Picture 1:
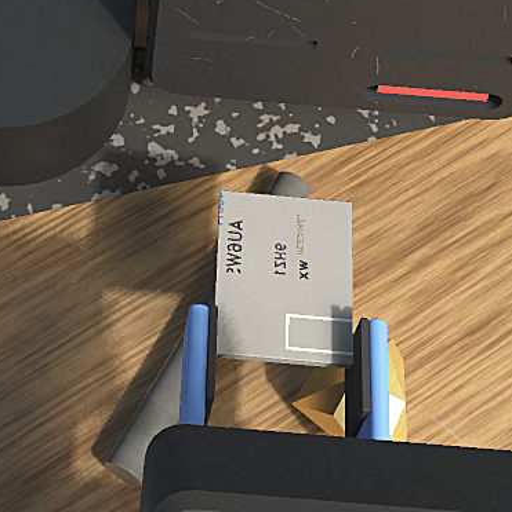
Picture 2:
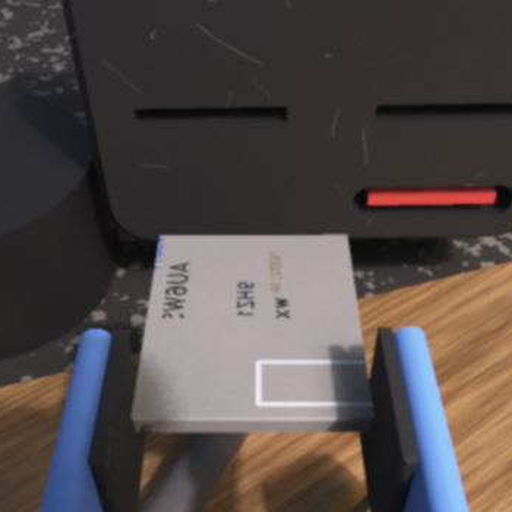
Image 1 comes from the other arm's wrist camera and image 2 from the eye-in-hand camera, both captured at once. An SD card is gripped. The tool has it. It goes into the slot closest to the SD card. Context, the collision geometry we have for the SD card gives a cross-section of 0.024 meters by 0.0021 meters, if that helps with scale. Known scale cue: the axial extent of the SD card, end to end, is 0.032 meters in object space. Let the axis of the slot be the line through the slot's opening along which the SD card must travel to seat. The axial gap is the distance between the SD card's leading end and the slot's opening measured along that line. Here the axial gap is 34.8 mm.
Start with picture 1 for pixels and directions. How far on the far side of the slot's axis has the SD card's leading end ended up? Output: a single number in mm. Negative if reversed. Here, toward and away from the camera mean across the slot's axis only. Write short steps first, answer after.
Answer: Picture 1: leading end at (285, 198), slot at (253, 40)
Picture 2: leading end at (253, 241), slot at (210, 116)
Let g be the gap along the axis, d the offset away from picture 1's camera, and s the offset to the right in picture 1
s ≈ 6.8 mm
In picture 1 it looks 28.8 mm out along the axis: 0.84 g + 0.54 d - 0.01 s = 28.8
In picture 2 it looks 14.2 mm out along the axis: 0.47 g + 0.86 d - 0.2 s = 14.2
Solving: g = 35.0 mm, d = -1.1 mm
Final answer: -1.1

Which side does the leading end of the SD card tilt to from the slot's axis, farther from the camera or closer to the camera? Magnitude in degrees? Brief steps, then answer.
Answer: If it were straight, the SD card would be seen about 64° from end-on
It's seen about 60° from end-on
Its rear end leans 64 - 60 = 4° closer to the camera, so its leading end points farther from the camera
Final answer: 4 degrees farther

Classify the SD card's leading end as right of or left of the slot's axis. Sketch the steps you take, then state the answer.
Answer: Leading end at (285, 198), slot at (253, 40)
Gap along the axis ≈ 34.8 mm
Pushed straight in, it lands at (288, 38)
Its miss has a component of 35.1 px right
Scale that way ≈ 5.14 px/mm
Offset = 35.1 / 5.14 = 6.8 mm
Final answer: Right
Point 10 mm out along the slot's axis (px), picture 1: (251, 83)
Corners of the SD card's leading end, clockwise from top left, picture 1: (220, 189), (351, 201), (349, 207), (219, 195)
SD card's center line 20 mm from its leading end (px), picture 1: (283, 297)
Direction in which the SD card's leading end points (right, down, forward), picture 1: [0.07, -0.84, 0.54]
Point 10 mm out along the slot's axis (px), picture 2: (208, 150)
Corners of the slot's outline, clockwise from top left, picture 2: (133, 108), (287, 106), (287, 123), (135, 125)
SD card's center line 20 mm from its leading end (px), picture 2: (252, 345)
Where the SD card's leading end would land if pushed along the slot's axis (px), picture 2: (252, 105)

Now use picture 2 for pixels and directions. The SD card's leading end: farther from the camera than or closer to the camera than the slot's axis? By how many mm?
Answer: 2.1 mm closer
